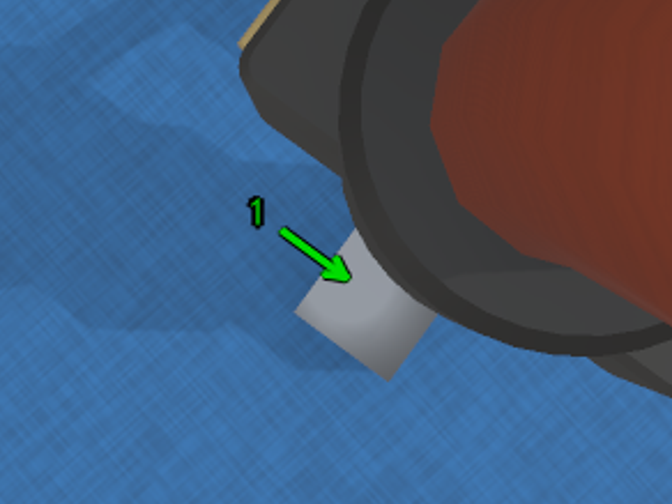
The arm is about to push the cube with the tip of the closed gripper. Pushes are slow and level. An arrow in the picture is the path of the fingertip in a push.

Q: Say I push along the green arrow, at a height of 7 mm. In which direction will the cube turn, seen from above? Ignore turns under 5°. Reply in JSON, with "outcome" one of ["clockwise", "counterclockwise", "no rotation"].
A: {"outcome": "no rotation"}
